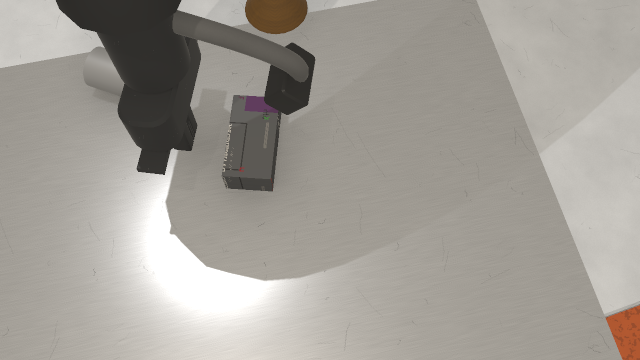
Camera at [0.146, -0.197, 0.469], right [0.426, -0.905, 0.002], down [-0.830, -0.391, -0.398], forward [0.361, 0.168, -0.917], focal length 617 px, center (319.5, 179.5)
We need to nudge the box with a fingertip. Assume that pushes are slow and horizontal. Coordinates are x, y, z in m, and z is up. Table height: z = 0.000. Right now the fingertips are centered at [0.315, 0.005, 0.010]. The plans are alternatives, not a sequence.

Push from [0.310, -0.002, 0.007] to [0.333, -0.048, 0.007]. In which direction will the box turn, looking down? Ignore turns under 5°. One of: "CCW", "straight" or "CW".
straight

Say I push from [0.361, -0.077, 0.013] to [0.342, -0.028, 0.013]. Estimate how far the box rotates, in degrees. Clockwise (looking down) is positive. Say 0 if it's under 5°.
-46

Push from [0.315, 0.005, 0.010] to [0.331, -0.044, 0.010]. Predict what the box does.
It slides along with almost no turn.

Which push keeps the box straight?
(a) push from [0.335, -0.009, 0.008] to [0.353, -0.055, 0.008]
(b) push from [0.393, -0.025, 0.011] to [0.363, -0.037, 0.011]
(b)

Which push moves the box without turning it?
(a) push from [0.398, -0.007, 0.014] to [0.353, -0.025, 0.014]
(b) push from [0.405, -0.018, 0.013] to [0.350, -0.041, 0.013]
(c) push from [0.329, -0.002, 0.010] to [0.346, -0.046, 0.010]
(b)

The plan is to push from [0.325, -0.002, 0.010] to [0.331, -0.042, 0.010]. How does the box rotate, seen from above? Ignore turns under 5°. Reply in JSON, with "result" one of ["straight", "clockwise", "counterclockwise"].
{"result": "straight"}

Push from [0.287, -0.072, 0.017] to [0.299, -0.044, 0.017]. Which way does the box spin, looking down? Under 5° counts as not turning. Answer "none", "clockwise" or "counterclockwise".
clockwise

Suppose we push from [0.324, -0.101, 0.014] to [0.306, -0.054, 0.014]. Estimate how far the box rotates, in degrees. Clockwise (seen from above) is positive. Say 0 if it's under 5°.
38

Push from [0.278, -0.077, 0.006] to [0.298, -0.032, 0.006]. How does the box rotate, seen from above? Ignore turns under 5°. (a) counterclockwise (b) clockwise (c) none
b
